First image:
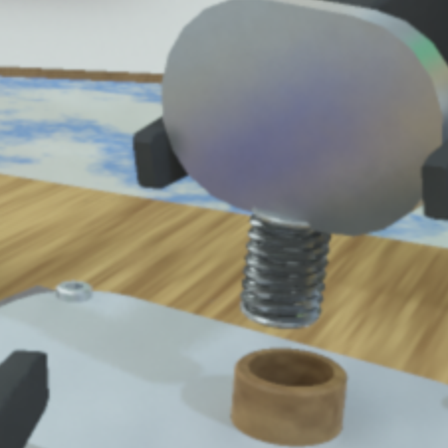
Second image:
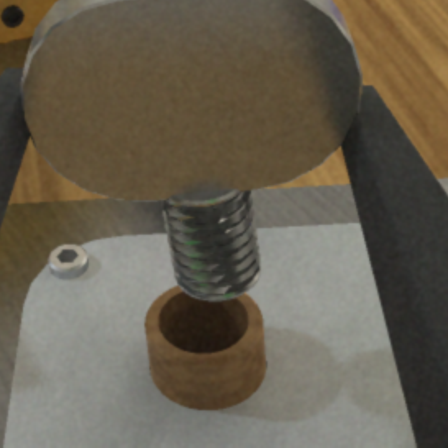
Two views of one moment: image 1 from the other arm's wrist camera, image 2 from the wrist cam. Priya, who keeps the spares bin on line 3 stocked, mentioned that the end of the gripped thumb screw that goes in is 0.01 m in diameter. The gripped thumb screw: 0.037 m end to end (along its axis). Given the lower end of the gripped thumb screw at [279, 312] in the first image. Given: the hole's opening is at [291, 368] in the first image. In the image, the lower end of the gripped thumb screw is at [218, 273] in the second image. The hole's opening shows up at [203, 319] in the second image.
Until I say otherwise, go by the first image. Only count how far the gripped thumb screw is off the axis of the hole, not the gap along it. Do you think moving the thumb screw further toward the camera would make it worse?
No
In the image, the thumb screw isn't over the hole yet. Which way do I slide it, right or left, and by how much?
Right, 2.0 mm
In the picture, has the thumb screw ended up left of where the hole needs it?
Yes
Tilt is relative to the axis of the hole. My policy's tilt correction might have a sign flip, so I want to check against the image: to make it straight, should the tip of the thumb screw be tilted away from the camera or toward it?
The tip should be tilted toward the camera.
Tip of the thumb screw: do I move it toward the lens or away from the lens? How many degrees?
Toward the lens, 3°
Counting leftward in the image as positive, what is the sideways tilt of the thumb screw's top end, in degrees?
-2°
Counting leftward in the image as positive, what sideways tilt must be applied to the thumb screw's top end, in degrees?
2°
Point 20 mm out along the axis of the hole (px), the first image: [305, 209]
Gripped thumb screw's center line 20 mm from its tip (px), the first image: [299, 152]
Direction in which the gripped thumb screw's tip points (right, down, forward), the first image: [-0.09, 0.93, 0.35]
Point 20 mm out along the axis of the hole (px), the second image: [189, 178]
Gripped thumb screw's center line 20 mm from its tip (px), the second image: [194, 122]
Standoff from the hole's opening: 6.7 mm
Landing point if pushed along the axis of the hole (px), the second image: [222, 318]
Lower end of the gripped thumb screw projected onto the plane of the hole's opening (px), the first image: [275, 364]
